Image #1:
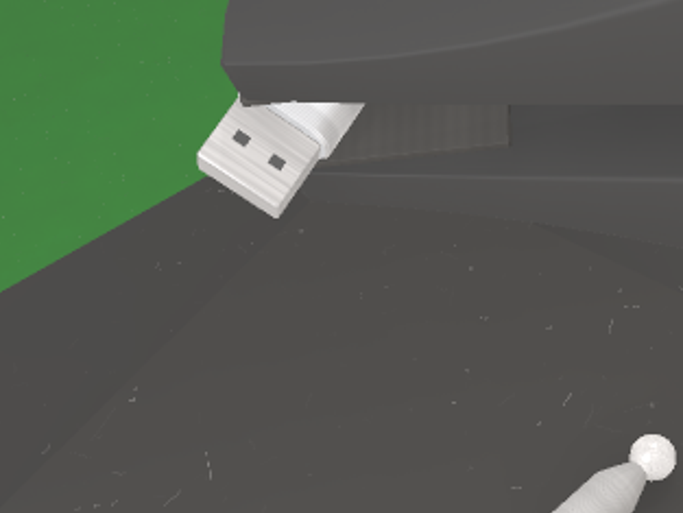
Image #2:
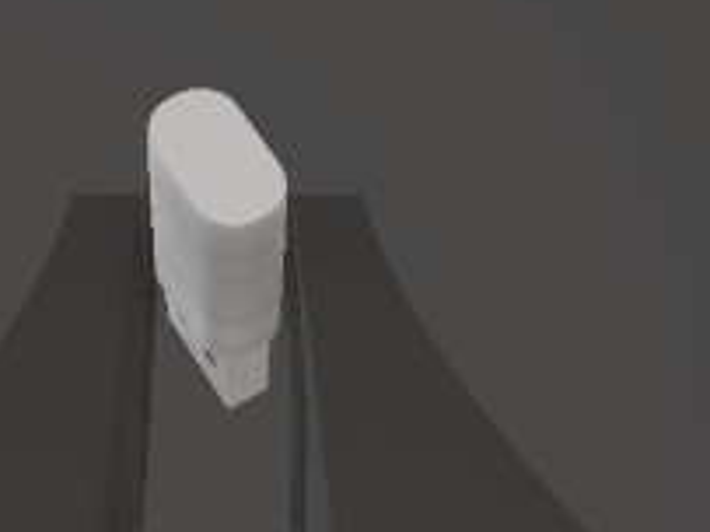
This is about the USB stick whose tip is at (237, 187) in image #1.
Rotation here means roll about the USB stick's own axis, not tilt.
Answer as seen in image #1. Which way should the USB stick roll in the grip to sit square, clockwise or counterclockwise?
Counterclockwise

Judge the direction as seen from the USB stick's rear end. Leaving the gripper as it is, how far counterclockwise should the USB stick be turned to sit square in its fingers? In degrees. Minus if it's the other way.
-31
